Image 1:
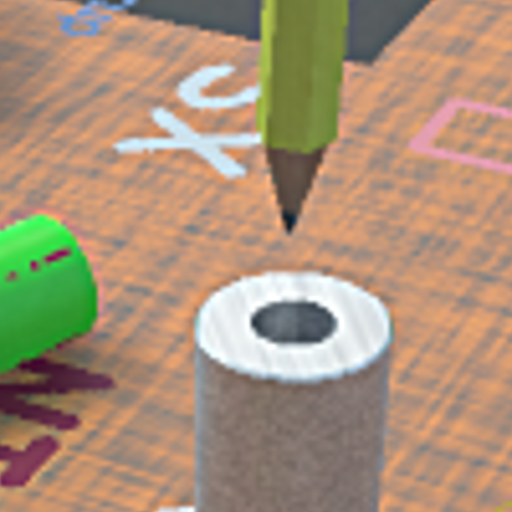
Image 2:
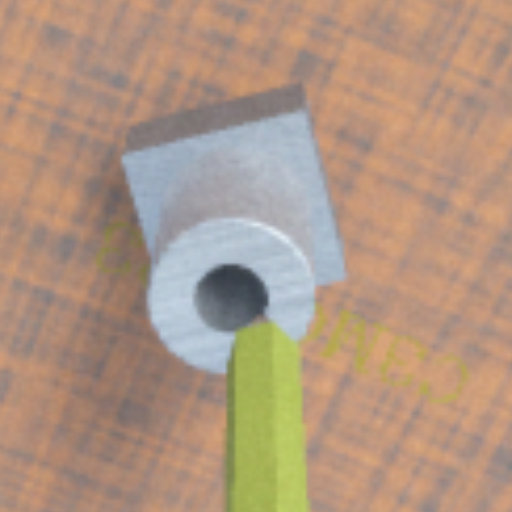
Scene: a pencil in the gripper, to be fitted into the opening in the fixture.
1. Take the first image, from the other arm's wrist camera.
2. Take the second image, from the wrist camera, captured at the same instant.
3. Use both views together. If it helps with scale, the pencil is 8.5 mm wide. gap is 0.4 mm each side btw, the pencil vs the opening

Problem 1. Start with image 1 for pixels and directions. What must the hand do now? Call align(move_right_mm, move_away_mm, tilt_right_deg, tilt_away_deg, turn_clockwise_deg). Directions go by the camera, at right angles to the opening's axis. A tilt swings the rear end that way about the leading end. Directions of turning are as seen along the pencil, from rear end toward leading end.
align(1.0, -3.9, -2, 0, 0)
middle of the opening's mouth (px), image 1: [294, 322]
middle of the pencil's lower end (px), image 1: [289, 229]
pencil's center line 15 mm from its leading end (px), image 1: [298, 94]
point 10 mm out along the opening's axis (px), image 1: [297, 238]
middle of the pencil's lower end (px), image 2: [262, 316]
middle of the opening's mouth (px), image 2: [230, 298]
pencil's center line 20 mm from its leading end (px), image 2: [263, 387]
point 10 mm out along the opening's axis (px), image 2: [229, 328]
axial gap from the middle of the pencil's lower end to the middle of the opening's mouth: 8.7 mm
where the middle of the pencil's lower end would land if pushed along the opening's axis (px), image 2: [262, 291]
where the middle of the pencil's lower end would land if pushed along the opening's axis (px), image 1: [286, 302]
